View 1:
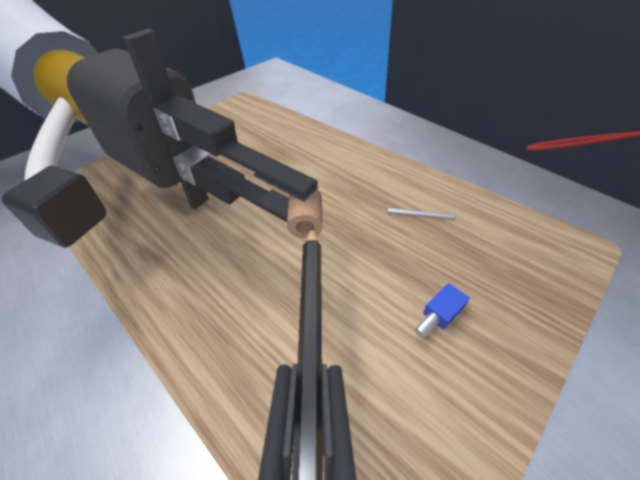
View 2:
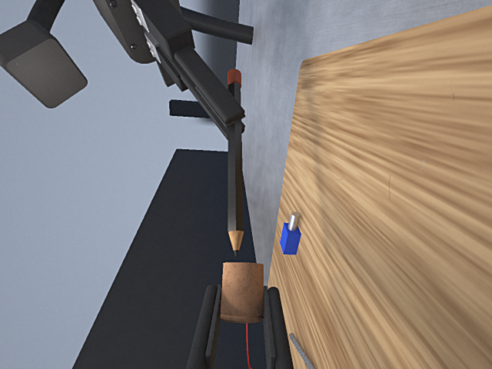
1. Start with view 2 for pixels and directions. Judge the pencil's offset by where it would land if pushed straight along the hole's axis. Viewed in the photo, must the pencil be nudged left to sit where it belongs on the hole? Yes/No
No
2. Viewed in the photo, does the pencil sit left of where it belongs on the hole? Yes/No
Yes
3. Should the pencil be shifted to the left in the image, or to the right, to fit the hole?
It should be shifted to the right.
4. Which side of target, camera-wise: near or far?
Far.
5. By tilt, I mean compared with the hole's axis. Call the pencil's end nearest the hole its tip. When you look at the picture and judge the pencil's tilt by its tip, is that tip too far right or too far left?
The tip is too far right.
